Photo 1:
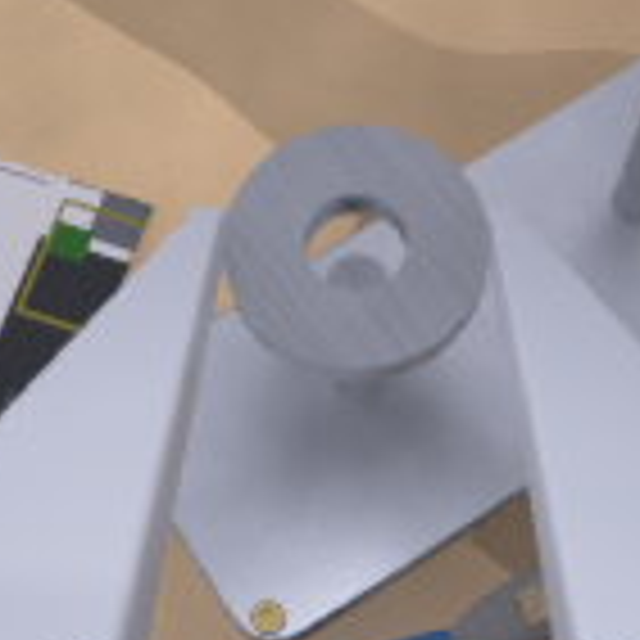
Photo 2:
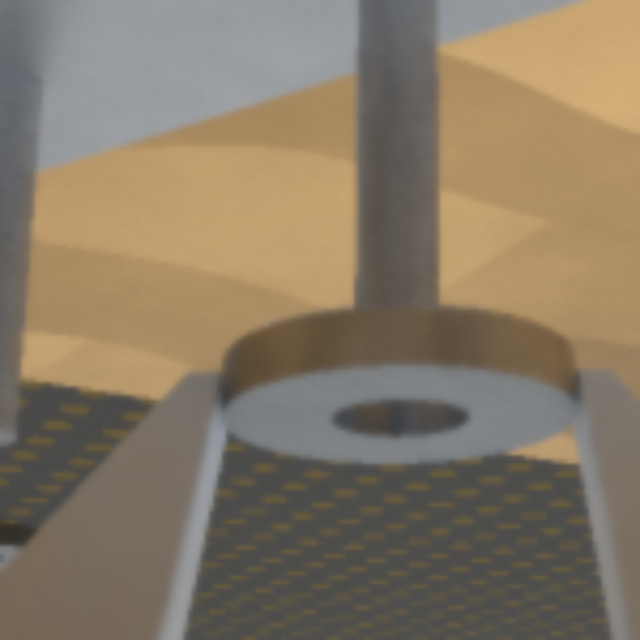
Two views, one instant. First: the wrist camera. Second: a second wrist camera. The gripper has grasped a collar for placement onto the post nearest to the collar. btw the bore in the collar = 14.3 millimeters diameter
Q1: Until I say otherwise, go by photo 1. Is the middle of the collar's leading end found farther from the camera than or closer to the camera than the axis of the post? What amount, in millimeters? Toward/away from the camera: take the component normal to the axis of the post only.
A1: farther, 3.5 mm
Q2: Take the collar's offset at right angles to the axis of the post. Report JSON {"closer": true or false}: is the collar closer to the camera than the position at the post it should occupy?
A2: {"closer": false}
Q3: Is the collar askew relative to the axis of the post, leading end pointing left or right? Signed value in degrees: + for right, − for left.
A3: 1
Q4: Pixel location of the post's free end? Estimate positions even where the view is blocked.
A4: [357, 282]
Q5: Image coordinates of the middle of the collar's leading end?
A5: [356, 258]
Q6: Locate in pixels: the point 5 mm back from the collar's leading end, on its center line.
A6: [355, 245]
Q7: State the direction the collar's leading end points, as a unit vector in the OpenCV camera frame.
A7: [0.02, 0.47, 0.88]
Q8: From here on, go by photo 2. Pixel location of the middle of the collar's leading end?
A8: [399, 361]
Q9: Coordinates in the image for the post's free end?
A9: [397, 345]
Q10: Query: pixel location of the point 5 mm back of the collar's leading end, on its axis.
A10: [400, 407]
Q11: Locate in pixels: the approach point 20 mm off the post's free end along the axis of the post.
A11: [397, 539]
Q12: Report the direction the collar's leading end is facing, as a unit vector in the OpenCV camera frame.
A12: [-0.02, -0.94, 0.35]
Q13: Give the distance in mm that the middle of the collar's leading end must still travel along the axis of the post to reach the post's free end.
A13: 0.5 mm
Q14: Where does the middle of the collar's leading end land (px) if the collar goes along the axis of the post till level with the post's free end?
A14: [399, 356]
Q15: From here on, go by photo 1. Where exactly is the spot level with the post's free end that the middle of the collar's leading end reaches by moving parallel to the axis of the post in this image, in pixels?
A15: [356, 260]
